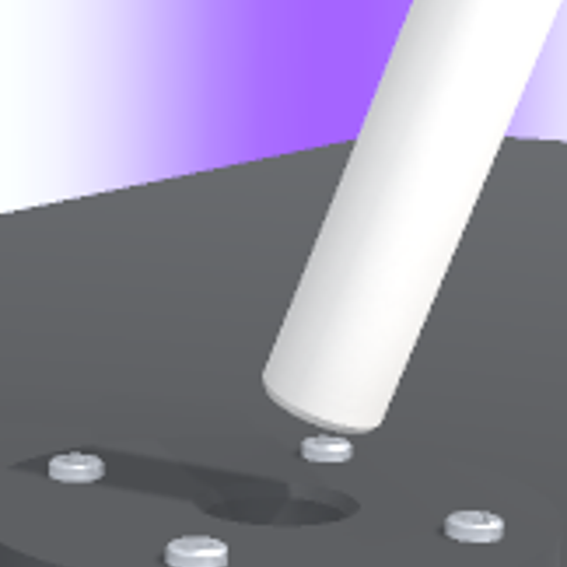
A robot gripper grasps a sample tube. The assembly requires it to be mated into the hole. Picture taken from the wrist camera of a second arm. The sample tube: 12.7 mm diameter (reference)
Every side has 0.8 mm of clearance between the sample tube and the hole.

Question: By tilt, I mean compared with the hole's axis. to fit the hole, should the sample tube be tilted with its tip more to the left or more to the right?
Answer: right

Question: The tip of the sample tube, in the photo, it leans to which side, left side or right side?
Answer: left

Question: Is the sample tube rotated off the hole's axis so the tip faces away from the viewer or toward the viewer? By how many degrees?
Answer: Away, 7.0°
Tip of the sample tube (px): (318, 406)
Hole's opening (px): (276, 503)
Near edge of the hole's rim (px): (274, 522)
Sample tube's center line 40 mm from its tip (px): (475, 28)
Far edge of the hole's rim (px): (277, 485)
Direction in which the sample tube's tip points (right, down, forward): [-0.38, 0.86, 0.35]
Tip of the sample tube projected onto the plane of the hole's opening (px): (315, 503)
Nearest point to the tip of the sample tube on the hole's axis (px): (279, 406)
